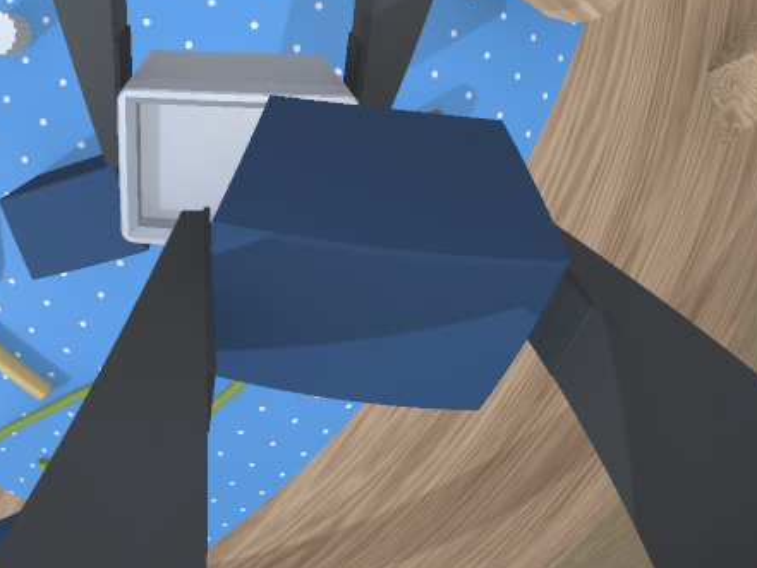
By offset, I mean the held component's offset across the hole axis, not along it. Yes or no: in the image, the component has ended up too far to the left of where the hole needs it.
No
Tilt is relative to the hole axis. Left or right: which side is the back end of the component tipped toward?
Left
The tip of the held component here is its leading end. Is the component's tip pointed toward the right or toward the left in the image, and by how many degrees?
Toward the right, 15°
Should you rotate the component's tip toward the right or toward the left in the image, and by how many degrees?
Toward the left, 15°
